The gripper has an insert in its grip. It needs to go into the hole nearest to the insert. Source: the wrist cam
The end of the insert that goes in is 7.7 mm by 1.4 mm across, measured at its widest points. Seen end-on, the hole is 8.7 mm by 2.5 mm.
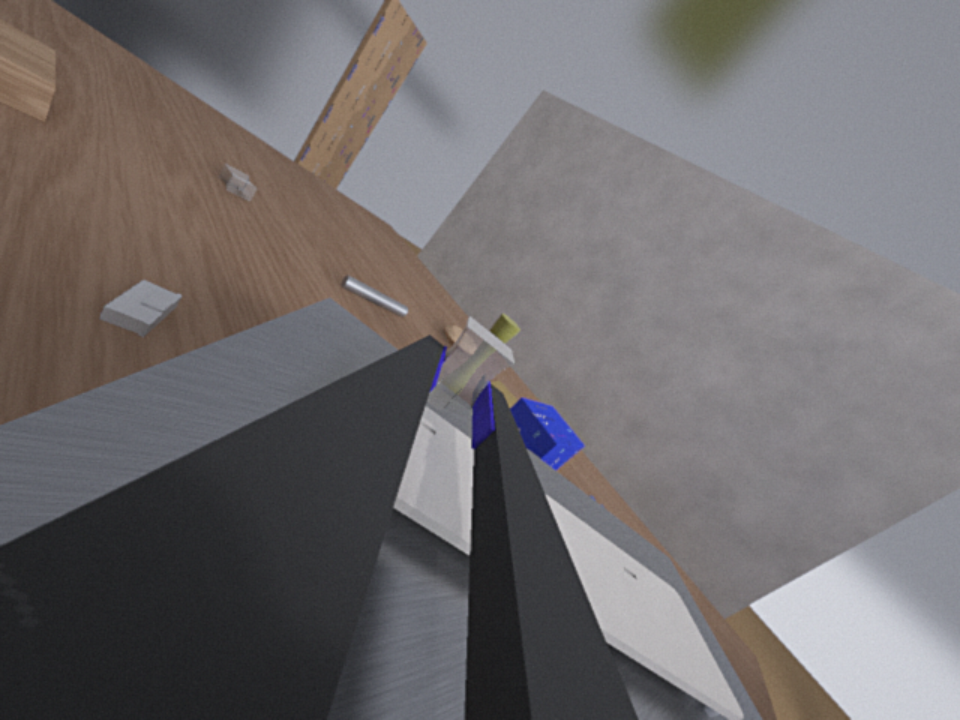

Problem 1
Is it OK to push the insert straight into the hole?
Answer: Not yet. Move the insert 4 mm to the right and 4 mm toward the viewer. Then slide it straight in.
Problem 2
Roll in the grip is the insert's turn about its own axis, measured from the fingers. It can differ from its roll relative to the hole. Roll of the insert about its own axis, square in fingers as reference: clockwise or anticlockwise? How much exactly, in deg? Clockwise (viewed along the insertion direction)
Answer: Unclear from this view: somewhere between 21 degrees clockwise and 11 degrees anticlockwise. I'd look again from closer, or from another side.
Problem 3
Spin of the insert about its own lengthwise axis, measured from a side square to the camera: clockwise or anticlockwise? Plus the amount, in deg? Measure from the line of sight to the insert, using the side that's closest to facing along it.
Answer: Hard to tell from this view: probably between 14 degrees clockwise and 18 degrees anticlockwise. A closer look or another angle would help.
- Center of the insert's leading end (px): (433,405)
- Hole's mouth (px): (426,426)
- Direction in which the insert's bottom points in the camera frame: [-0.63, 0.72, 0.28]
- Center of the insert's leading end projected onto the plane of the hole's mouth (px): (423,416)
